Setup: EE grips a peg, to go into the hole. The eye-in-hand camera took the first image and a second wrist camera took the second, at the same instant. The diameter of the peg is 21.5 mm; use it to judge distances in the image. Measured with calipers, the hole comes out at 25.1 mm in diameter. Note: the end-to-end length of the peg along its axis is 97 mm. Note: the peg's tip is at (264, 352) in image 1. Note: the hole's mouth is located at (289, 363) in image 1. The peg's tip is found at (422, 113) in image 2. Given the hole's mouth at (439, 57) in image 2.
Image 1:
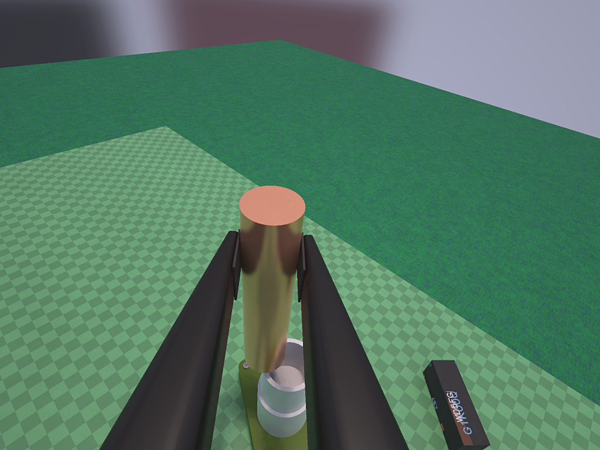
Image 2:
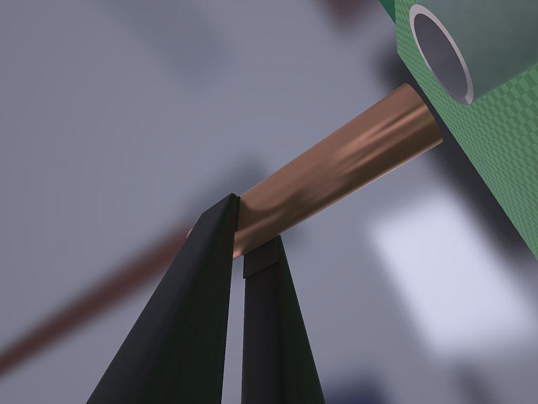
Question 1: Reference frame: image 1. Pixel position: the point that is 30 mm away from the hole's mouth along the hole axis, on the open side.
(294, 333)

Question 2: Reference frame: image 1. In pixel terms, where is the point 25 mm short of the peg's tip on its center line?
(266, 326)

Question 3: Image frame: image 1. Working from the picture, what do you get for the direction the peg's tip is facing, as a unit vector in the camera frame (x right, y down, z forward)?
[-0.10, 0.75, 0.66]

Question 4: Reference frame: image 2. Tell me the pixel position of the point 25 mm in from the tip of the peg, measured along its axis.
(350, 158)

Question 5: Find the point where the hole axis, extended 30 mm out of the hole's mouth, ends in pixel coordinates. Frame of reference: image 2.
(340, 124)

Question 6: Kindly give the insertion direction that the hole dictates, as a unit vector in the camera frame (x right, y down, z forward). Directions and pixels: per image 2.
[0.78, -0.48, -0.40]

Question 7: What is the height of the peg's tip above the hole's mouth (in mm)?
8.6

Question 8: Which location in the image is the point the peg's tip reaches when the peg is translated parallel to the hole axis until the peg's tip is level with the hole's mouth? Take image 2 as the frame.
(451, 95)

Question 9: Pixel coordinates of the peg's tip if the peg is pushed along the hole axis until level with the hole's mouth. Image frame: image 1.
(264, 360)

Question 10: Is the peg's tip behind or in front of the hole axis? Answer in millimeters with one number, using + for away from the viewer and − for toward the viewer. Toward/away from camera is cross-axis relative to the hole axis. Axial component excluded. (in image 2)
8.5

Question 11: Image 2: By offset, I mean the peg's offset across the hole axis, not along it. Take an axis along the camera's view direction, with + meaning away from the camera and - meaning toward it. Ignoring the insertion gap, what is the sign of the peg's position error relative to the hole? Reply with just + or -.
+

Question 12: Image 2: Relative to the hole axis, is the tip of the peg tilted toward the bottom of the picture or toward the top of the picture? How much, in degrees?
0°

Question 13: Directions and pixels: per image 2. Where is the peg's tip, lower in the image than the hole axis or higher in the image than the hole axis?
lower

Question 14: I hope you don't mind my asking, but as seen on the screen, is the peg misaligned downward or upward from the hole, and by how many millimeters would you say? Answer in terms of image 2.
Downward, 10.8 mm
